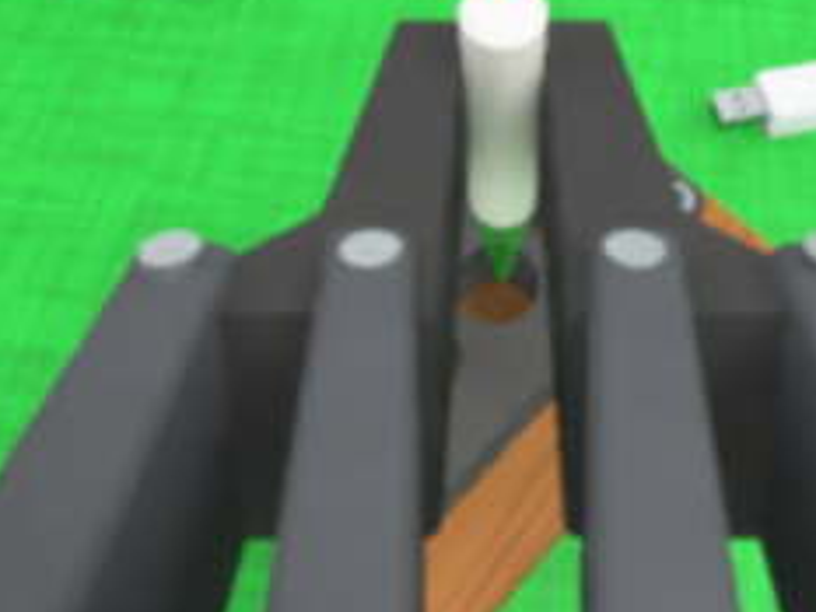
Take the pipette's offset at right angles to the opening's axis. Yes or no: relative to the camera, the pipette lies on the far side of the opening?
No

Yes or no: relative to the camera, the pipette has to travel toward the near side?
No
